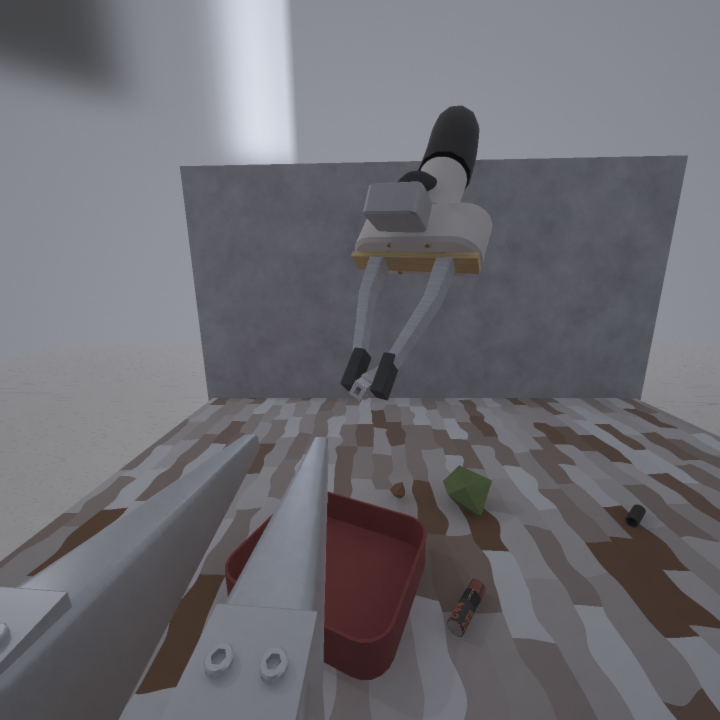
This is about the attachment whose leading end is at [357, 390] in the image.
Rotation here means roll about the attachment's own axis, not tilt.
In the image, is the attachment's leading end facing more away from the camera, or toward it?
toward
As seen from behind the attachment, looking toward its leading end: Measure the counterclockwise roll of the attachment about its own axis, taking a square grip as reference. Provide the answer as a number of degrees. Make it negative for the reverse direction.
23.6
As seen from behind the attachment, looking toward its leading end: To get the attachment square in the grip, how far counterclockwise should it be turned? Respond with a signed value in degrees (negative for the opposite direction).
-23.6
